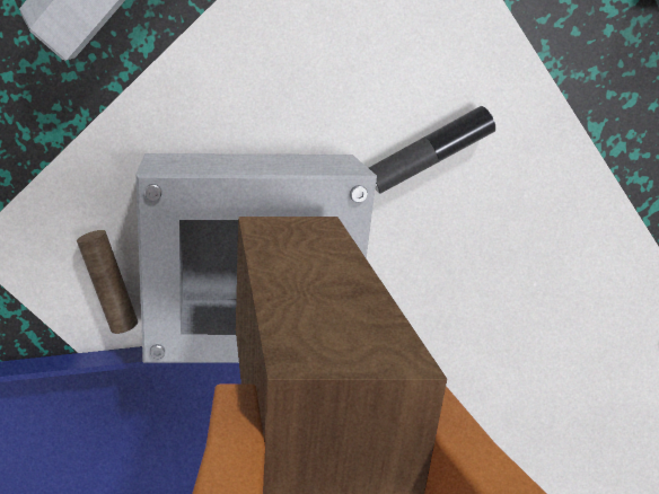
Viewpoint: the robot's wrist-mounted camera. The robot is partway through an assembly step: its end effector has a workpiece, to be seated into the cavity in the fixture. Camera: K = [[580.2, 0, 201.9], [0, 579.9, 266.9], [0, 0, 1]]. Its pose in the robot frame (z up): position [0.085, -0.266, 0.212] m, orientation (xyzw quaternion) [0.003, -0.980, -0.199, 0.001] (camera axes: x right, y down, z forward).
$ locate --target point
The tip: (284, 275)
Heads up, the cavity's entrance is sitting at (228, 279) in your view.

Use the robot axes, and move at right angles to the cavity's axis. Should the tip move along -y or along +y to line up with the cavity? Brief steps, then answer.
Move right ≈ -18.3 mm, along [-0.97, -0.23, 0.00]
Move farther from the camera ≈ 0.9 mm, along [-0.23, 0.97, 0.00]
y: -18.3 × -0.23 + 0.9 × 0.97 = 5.1 mm
Answer: +y
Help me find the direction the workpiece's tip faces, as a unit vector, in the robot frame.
[0.00, -0.01, -1.00]
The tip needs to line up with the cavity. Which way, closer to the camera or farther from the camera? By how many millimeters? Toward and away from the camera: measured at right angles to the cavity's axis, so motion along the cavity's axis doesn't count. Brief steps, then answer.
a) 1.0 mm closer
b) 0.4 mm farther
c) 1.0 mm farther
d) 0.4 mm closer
Tip at (284, 275), cavity at (228, 279)
Gap along the axis ≈ 7.6 mm
Pushed straight in, it lands at (281, 266)
Its miss has a component of 2.6 px closer to the camera
Scale that way ≈ 2.71 px/mm
Offset = 2.6 / 2.71 = 1.0 mm
Answer: c
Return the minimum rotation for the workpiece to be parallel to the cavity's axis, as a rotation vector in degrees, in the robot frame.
[0, 0, 0]
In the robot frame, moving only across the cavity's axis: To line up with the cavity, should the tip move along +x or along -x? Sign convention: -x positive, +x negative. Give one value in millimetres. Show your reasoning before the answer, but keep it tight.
Move right ≈ -18.3 mm, along [-0.97, -0.23, 0.00]
Move farther from the camera ≈ 0.9 mm, along [-0.23, 0.97, 0.00]
x: -18.3 × -0.97 + 0.9 × -0.23 = 17.5 mm
Answer: -17.5
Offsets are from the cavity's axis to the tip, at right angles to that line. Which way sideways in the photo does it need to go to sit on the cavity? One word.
left
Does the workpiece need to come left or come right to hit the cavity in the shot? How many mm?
Left, 18.3 mm
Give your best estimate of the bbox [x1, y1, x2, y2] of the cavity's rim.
[179, 219, 280, 335]
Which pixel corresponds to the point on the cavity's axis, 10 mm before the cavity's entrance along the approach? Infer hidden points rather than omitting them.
(229, 292)
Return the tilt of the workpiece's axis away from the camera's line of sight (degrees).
25
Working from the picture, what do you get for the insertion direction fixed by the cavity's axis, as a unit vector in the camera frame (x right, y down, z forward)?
[0.00, -0.39, 0.92]
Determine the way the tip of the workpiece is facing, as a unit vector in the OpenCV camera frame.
[0.00, -0.40, 0.92]
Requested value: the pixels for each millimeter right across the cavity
3.0
